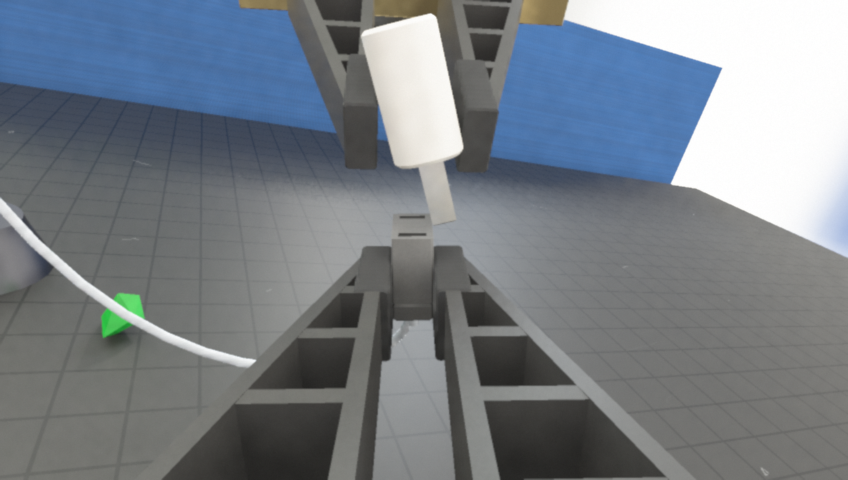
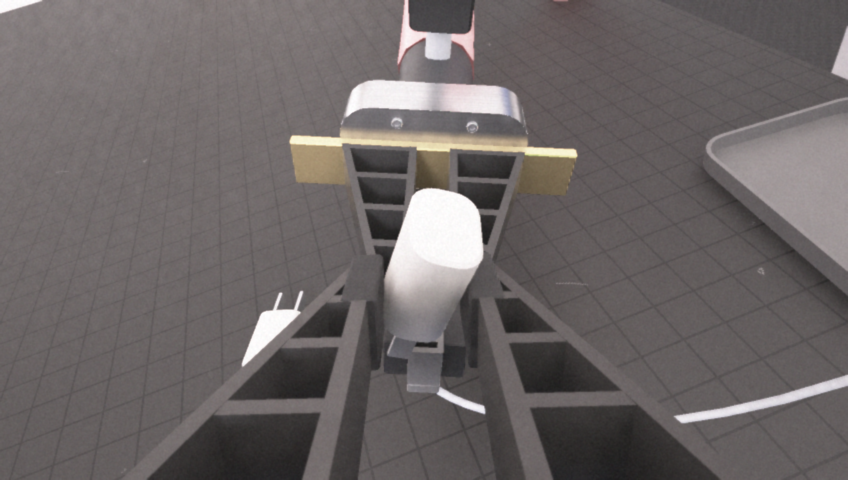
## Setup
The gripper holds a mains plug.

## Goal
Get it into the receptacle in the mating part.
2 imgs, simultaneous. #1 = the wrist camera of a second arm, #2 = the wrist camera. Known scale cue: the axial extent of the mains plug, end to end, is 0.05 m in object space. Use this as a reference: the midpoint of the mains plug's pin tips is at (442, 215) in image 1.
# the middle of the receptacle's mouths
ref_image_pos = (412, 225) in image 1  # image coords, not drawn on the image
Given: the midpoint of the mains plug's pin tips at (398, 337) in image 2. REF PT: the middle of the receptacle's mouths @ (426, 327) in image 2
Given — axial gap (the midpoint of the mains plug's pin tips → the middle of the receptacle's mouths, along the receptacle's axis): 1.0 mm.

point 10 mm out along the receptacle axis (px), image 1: (412, 189)
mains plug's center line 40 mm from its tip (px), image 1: (407, 64)
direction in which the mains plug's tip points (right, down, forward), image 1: [0.23, 0.90, 0.36]
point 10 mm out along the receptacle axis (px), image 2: (427, 306)
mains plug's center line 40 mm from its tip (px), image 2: (436, 250)
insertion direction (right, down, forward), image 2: [-0.03, 0.72, 0.70]
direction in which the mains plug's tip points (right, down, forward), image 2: [-0.27, 0.67, 0.69]
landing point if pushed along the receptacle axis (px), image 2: (398, 339)
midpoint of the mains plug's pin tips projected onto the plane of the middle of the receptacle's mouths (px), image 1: (442, 218)
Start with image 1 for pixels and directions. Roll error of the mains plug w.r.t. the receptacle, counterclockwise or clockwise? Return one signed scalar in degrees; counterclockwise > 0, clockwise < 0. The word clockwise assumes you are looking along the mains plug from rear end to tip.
2
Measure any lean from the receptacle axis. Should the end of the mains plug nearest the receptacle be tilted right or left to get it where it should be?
left
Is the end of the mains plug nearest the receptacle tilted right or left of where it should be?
right
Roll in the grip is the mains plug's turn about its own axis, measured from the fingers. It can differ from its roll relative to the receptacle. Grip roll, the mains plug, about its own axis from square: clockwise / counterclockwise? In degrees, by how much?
clockwise, 2°
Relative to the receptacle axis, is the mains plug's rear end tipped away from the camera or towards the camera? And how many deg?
away, 1°
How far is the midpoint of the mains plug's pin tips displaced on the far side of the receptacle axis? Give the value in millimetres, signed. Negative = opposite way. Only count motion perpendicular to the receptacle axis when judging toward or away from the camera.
5.4
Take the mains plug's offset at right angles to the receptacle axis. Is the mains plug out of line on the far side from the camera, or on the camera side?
On the far side from the camera, 5.4 mm.
